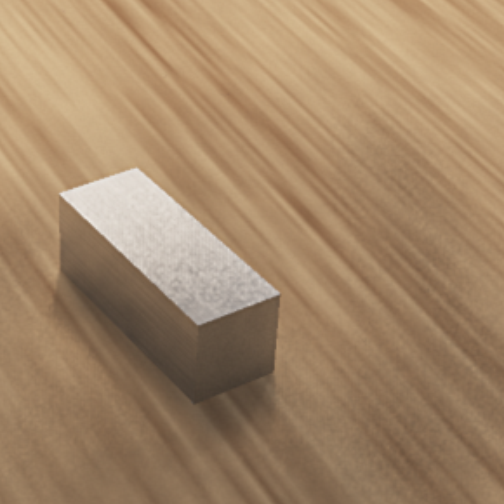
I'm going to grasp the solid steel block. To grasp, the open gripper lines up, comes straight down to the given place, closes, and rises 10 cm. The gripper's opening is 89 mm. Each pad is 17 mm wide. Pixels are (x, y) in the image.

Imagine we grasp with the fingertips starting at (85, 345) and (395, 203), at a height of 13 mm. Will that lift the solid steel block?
Yes.
